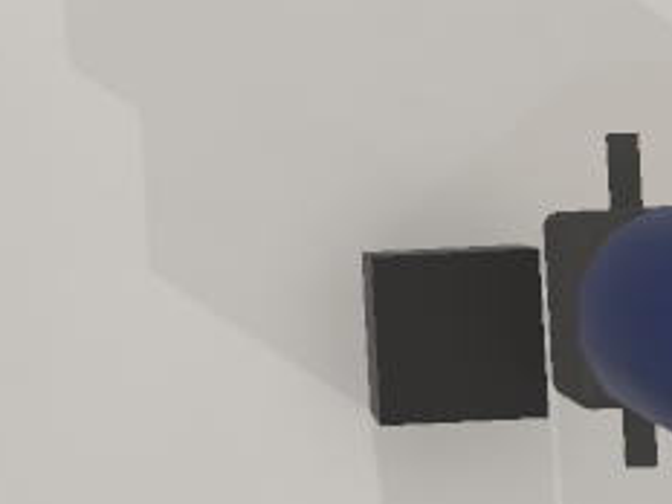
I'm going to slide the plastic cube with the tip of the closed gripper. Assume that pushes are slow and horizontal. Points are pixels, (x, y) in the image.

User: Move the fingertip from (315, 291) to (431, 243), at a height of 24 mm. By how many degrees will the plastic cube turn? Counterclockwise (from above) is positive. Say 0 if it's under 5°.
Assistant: -39

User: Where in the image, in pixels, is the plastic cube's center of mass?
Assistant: (452, 332)

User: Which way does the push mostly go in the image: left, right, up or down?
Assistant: right
